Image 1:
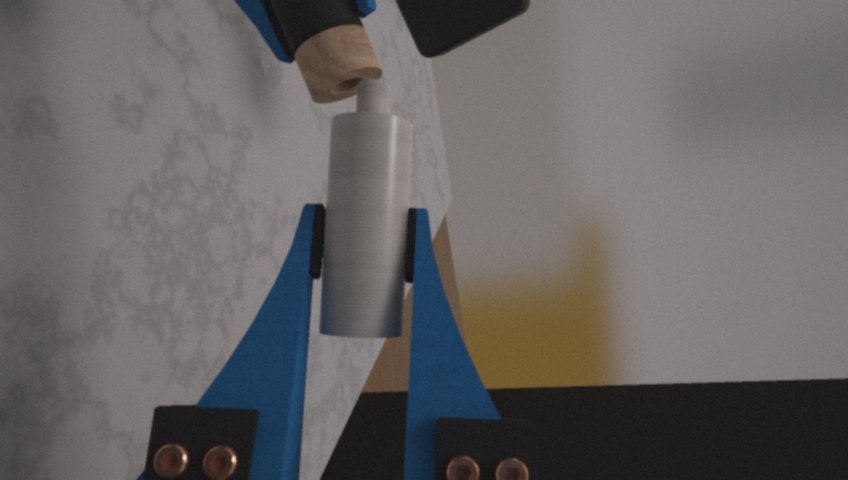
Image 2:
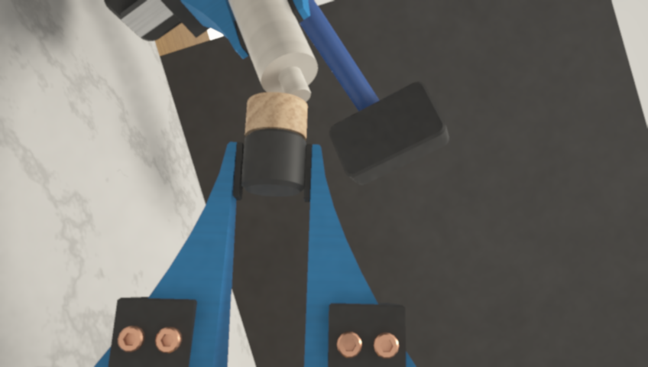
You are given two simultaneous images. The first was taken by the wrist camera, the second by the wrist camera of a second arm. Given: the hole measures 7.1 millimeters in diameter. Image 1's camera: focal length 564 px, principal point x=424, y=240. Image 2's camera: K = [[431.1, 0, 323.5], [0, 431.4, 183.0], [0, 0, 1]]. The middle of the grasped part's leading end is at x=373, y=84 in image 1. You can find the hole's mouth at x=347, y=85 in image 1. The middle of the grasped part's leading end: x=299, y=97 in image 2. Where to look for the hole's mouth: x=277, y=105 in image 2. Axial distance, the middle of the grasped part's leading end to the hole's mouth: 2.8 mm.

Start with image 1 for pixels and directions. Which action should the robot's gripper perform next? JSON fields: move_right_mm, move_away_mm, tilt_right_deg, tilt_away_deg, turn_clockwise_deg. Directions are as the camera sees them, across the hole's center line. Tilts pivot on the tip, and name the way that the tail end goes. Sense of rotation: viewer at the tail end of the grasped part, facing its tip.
{"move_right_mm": -5.2, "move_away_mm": 2.7, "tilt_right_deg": 25, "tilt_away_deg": 4, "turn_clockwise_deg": 0}

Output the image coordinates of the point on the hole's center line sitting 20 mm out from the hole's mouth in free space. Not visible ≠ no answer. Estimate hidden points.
x=383, y=171

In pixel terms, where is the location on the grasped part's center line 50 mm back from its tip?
x=361, y=324

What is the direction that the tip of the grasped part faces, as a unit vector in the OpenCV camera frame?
[0.04, -1.00, 0.08]

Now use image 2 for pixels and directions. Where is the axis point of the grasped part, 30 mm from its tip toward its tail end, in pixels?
x=267, y=23

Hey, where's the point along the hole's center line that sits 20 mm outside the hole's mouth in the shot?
x=281, y=40

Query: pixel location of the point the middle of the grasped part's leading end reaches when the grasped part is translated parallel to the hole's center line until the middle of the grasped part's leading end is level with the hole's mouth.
x=299, y=106

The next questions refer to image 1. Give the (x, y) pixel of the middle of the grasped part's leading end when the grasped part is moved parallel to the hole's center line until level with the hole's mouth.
x=368, y=72

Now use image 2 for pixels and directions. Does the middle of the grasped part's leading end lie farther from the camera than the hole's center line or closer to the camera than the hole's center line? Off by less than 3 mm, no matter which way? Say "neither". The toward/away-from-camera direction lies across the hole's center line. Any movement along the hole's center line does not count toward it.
neither

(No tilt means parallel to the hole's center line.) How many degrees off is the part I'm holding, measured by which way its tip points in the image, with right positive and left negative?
21°

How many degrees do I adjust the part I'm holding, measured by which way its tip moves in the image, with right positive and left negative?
-21°
